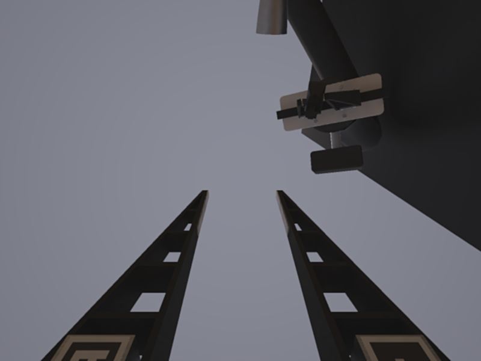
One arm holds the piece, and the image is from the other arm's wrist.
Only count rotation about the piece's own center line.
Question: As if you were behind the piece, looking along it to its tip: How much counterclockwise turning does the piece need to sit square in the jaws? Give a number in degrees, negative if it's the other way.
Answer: -19

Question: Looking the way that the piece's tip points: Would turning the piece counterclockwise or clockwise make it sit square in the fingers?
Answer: Clockwise
